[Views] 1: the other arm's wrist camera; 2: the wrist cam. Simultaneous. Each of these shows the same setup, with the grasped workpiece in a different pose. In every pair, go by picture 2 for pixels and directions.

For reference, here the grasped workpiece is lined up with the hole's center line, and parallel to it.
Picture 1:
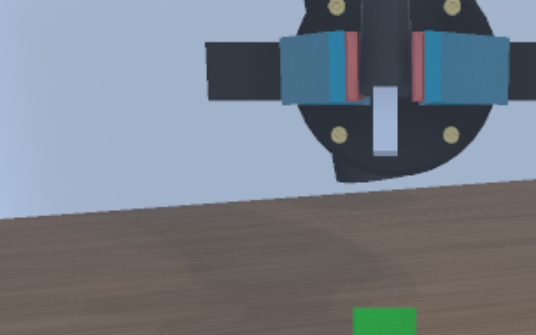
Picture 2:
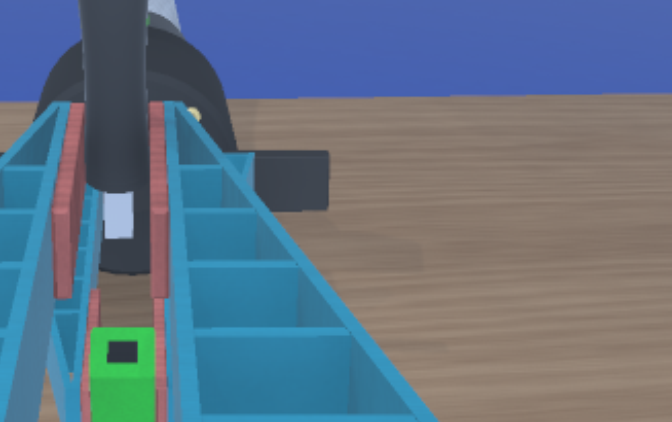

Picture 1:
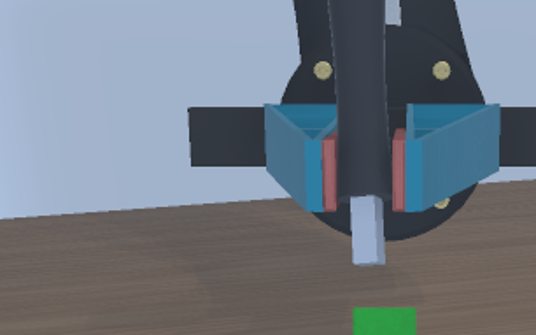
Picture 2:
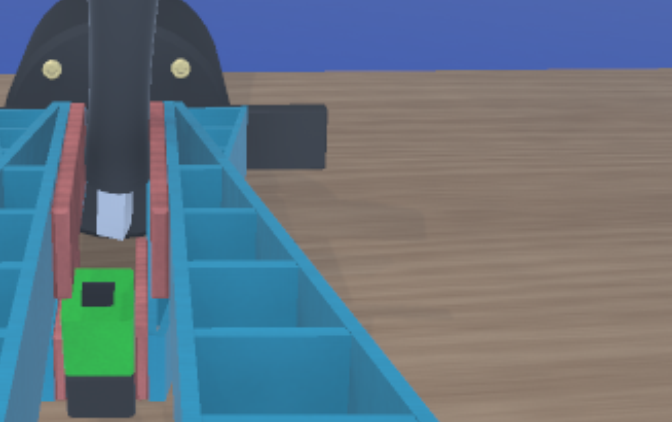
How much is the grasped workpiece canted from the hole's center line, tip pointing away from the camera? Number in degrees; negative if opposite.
+0.3

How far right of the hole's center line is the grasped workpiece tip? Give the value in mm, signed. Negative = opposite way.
+2.9
